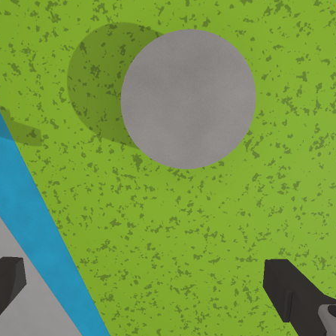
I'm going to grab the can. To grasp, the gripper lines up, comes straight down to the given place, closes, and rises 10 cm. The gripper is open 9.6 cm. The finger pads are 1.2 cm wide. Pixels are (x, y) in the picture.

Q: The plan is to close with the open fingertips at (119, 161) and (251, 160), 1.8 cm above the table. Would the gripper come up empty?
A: Yes.
